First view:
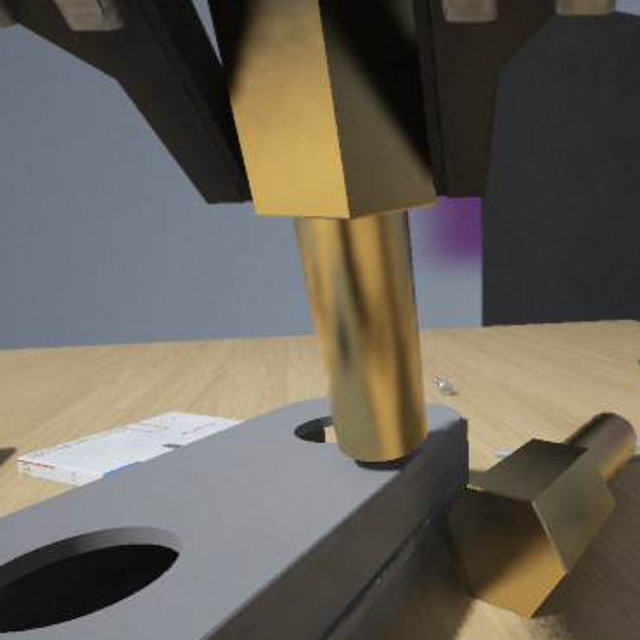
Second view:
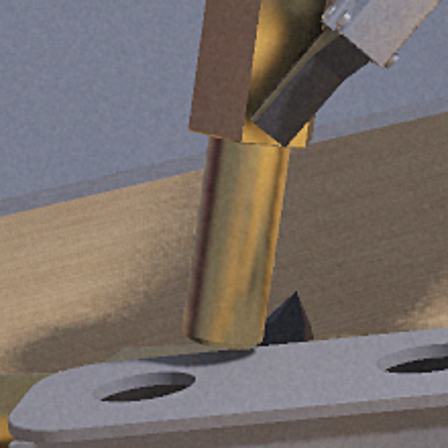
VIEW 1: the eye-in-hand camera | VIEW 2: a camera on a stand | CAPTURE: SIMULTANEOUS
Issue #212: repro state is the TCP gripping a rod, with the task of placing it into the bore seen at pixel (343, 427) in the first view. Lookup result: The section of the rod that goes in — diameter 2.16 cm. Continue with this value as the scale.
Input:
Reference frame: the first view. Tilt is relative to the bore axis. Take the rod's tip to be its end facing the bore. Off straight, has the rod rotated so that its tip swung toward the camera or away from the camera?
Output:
Away from the camera

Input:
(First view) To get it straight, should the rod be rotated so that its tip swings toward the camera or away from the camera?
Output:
Toward the camera

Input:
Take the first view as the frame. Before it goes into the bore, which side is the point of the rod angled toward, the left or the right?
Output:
It's angled toward the right.

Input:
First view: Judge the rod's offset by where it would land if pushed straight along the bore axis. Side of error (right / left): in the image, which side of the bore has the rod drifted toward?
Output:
Right

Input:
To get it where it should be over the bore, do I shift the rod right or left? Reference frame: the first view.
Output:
left

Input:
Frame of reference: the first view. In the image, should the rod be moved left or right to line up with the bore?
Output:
Left

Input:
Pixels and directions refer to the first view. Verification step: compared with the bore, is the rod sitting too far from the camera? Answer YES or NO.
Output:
NO

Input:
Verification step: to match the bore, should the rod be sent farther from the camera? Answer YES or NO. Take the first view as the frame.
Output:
YES

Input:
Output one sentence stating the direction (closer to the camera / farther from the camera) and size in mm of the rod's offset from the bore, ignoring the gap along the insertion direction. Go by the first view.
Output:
The rod is 26.8 mm closer to the camera.
